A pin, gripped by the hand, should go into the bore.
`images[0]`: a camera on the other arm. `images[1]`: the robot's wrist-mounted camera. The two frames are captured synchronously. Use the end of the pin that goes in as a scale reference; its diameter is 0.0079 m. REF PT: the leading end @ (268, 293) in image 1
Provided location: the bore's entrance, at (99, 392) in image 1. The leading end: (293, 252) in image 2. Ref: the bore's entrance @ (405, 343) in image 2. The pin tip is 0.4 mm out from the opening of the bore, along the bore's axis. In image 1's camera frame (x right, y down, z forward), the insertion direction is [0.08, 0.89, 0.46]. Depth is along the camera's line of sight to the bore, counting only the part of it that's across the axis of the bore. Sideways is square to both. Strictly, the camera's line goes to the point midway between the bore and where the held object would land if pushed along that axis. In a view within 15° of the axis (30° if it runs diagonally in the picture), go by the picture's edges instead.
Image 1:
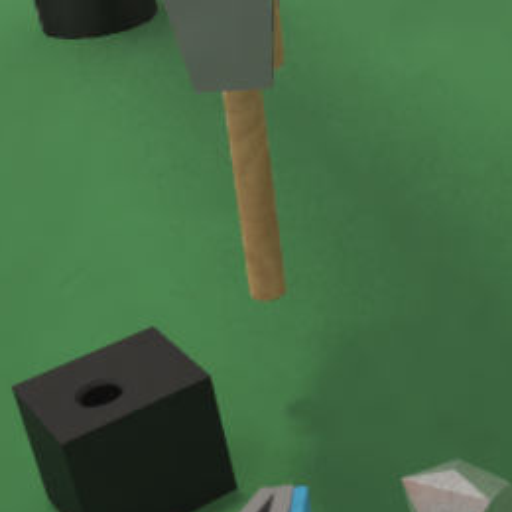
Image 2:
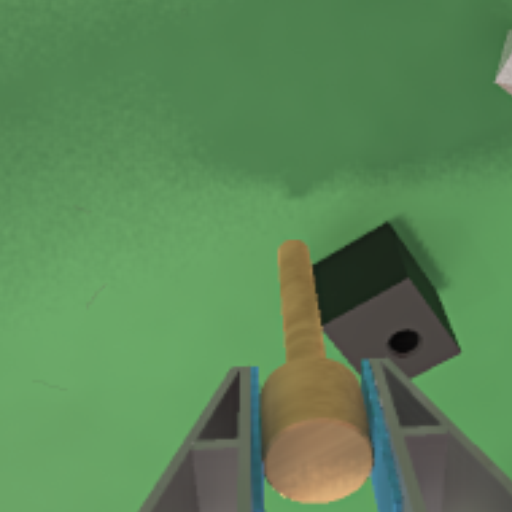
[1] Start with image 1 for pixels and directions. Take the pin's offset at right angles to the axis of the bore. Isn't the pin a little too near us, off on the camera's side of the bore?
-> No

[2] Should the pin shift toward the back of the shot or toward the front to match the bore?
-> Toward the front

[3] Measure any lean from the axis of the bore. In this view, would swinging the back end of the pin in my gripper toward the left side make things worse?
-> No

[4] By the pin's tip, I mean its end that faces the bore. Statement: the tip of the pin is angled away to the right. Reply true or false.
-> false
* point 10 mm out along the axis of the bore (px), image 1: (87, 350)
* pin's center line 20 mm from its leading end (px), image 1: (258, 212)
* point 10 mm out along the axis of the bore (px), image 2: (412, 368)
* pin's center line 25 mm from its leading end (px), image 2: (300, 308)
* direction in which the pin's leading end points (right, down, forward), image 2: [-0.06, -0.45, 0.89]
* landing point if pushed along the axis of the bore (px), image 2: (293, 251)
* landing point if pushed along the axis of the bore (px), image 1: (268, 294)

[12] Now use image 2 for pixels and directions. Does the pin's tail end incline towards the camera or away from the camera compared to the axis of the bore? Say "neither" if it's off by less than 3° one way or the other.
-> towards

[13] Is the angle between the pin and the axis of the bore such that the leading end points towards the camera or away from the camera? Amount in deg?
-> 4° away
